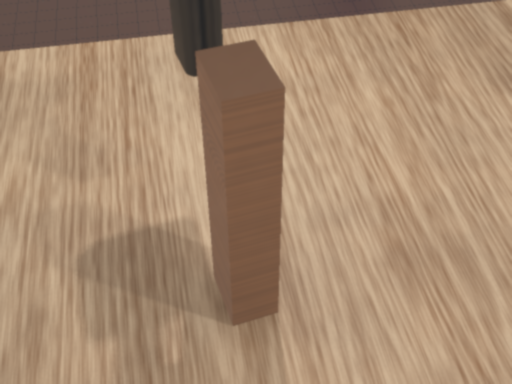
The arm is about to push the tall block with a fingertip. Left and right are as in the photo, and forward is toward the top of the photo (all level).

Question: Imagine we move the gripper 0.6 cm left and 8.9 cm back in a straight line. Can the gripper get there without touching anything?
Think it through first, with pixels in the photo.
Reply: Path of the gripper's tip: (199, 61) to (161, 238)
Height above the table: 8.5 cm to 8.5 cm
After 2.8 cm, a finger hits the tall block at (202, 51).
Answer: No
